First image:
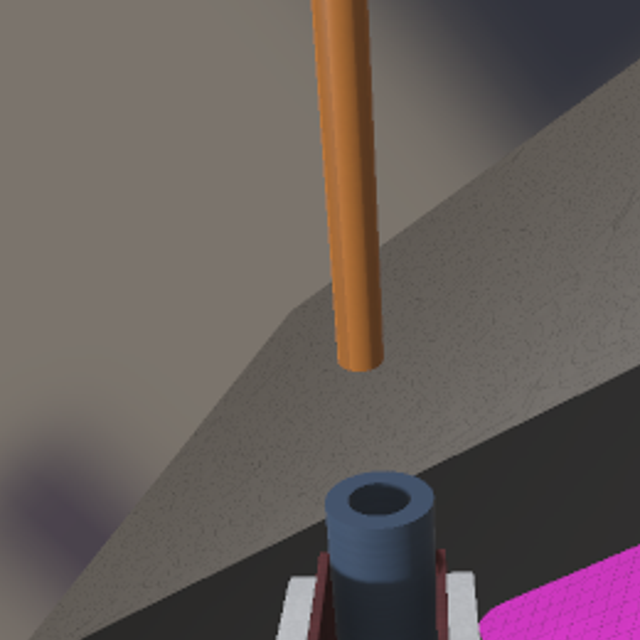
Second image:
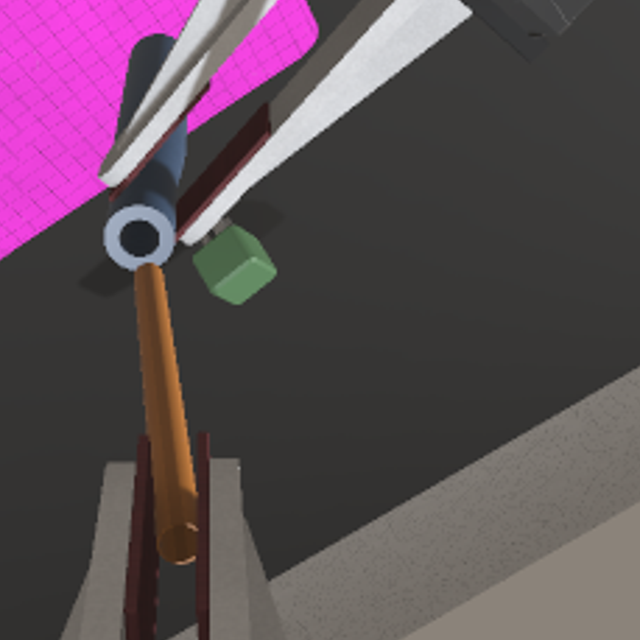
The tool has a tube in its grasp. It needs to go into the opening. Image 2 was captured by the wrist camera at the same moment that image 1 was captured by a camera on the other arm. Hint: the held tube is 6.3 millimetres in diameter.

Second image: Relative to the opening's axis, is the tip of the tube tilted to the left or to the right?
left
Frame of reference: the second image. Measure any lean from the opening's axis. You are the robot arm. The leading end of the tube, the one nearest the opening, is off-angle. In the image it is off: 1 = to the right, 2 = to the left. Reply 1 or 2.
2
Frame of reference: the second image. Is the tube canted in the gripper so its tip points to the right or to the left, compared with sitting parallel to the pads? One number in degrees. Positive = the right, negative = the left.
-4.8
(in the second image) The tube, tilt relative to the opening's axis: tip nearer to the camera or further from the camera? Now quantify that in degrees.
7.4° further
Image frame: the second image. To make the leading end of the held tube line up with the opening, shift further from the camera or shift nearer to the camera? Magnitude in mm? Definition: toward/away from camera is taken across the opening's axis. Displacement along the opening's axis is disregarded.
2 mm further
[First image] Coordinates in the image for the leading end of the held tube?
[360, 358]
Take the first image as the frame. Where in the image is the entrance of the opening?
[379, 498]
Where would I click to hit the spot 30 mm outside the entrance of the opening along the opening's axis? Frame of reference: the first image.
[368, 312]
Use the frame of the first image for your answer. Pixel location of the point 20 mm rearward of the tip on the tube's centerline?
[353, 224]
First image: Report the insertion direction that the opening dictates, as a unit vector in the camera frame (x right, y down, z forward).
[0.03, 0.86, 0.50]
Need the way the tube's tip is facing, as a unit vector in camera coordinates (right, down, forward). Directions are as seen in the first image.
[0.02, 0.78, 0.62]
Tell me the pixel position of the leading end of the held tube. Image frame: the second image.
[148, 276]
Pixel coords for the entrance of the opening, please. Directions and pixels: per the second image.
[139, 238]
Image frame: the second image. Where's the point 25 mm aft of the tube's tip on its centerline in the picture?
[153, 316]
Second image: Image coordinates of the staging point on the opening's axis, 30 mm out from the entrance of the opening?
[133, 295]
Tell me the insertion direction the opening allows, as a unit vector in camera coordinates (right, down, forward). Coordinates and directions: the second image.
[-0.01, -0.48, 0.88]
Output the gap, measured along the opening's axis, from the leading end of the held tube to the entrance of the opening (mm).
25
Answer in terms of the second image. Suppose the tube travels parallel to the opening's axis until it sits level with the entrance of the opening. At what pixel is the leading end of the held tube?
[152, 230]
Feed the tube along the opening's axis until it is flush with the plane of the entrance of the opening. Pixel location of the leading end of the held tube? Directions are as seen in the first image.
[370, 511]
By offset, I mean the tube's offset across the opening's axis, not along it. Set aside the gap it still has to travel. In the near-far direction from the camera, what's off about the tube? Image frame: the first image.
It's too near the camera.
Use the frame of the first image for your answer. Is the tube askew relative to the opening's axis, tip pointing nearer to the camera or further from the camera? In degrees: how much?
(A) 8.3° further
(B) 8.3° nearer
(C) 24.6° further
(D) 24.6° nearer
A
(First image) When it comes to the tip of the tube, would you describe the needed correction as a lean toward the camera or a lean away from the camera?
Toward
